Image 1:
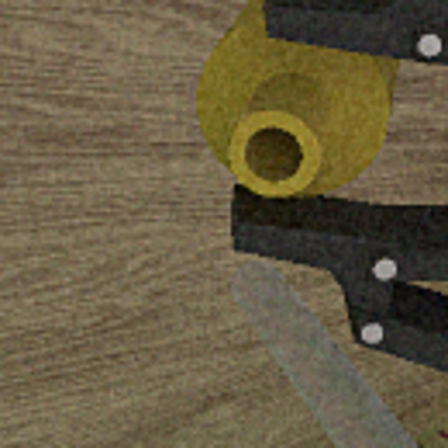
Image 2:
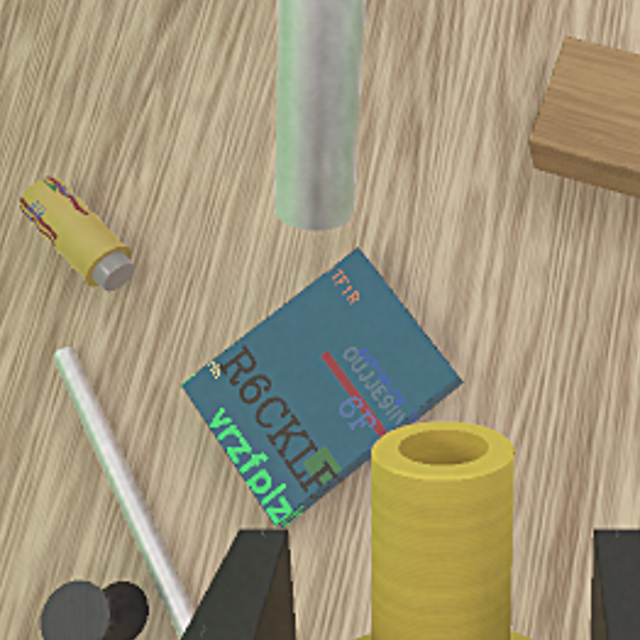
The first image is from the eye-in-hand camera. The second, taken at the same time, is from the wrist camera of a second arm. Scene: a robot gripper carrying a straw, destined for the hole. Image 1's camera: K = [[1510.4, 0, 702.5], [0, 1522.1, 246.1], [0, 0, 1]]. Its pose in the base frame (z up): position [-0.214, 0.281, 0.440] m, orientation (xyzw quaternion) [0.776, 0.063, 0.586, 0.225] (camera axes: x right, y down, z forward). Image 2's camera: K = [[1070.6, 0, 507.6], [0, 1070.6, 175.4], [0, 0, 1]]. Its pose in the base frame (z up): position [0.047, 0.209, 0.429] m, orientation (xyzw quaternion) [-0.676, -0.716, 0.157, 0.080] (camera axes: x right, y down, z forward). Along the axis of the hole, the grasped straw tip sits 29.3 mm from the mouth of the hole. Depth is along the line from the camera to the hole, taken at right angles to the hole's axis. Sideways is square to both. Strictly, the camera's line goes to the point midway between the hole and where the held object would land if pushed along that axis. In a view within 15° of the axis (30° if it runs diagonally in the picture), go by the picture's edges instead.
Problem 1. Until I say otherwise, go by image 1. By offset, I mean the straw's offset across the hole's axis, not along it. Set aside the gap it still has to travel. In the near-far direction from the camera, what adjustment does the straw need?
Move it nearer the camera.
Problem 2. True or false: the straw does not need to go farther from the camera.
True
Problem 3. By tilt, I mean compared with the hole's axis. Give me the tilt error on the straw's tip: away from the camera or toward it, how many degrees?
Away from the camera, 10°
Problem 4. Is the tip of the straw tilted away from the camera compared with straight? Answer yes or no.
yes
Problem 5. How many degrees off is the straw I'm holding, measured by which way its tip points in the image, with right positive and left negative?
-18°
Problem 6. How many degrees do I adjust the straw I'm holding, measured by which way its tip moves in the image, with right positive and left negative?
18°
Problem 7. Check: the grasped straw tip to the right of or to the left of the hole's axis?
Right
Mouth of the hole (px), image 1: (273, 154)
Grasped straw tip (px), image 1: (256, 284)
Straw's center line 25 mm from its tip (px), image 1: (292, 332)
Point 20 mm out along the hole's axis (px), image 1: (259, 186)
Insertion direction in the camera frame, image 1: [-0.14, -0.34, 0.93]
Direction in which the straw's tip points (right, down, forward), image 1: [-0.48, -0.30, 0.83]
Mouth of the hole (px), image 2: (443, 446)
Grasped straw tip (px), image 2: (314, 209)
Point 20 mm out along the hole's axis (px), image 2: (445, 285)
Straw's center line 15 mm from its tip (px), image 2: (319, 89)
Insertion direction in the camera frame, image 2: [-0.02, 0.99, 0.15]
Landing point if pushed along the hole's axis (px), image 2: (316, 454)
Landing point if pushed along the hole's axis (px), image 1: (276, 229)
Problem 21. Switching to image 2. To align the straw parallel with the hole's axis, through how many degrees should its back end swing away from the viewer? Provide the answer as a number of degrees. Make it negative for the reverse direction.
20
